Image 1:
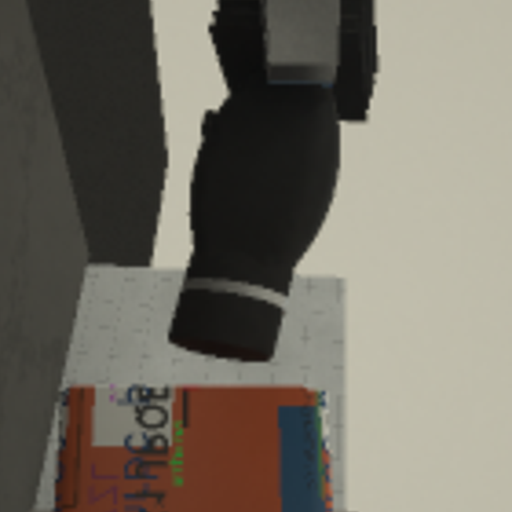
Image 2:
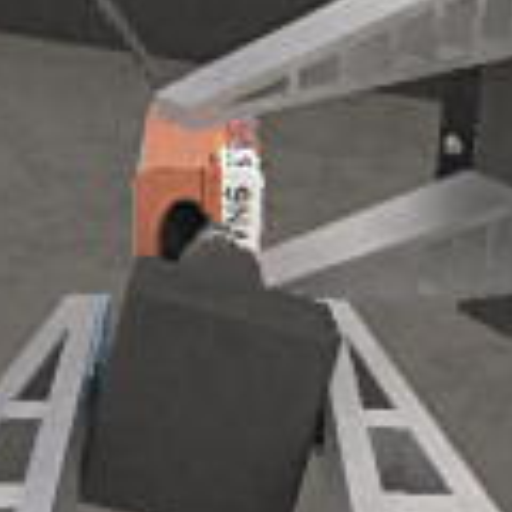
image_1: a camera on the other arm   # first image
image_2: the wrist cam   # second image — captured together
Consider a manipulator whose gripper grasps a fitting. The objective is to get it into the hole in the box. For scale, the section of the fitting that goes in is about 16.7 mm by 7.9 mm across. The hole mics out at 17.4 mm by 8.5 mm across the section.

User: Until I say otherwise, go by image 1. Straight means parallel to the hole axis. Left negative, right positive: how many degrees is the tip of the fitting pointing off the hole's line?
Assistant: -14°
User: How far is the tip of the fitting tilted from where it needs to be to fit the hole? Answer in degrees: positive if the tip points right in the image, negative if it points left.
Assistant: -14°
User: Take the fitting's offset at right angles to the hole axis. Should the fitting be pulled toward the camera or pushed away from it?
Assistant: pushed
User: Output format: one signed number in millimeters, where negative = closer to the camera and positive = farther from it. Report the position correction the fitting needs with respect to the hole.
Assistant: 4
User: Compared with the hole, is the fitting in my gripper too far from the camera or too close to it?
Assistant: It's too close to the camera.
